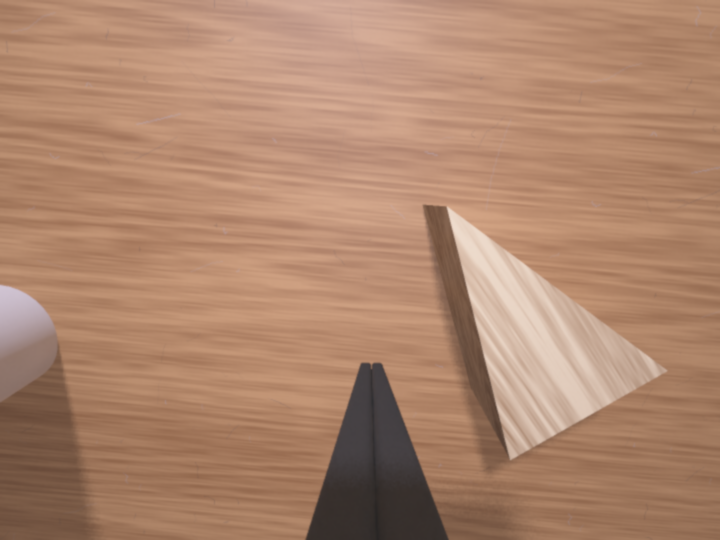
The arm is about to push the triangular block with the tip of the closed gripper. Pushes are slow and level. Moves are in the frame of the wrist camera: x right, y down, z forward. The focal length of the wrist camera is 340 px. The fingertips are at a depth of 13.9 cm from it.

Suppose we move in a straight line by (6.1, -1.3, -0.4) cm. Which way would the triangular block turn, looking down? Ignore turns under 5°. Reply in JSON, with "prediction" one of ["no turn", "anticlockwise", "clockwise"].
{"prediction": "anticlockwise"}

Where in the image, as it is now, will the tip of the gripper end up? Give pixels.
(524, 348)

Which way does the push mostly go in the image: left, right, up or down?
right

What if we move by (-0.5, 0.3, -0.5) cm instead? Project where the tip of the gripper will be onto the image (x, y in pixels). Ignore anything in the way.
(359, 389)

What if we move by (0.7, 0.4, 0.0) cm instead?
(387, 388)
